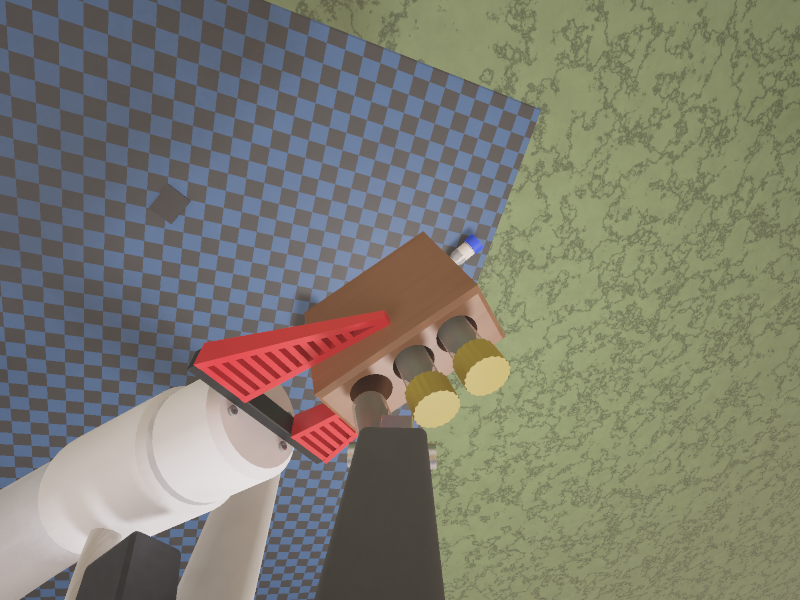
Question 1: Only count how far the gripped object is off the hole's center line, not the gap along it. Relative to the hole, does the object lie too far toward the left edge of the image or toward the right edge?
It lies too far toward the left edge.

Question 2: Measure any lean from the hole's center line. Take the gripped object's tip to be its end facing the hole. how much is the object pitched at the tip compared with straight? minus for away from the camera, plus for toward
-17°

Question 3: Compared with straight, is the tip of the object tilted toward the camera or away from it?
The tip is tilted 17° away from the camera.

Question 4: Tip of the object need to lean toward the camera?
Yes
